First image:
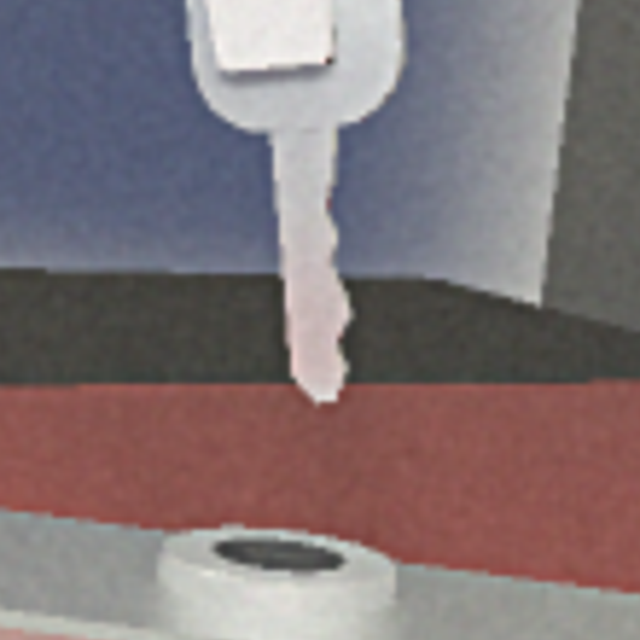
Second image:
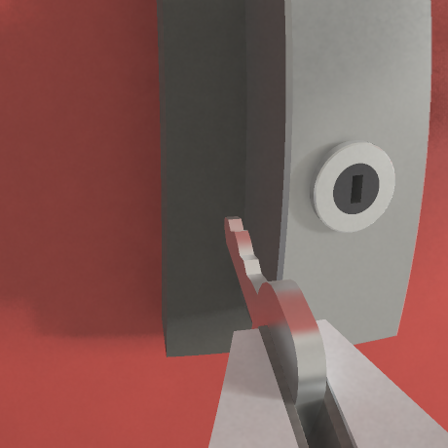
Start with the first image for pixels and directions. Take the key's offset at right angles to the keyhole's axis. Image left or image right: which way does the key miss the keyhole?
Image right

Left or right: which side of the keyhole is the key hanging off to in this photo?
right

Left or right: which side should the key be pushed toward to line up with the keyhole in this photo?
left

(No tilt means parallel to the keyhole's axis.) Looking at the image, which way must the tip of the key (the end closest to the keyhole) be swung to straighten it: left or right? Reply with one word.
left

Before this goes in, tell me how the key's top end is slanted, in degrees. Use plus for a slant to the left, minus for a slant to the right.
+11°

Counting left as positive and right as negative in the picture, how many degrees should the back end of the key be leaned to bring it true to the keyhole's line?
-11°

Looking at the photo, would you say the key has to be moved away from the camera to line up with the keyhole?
No
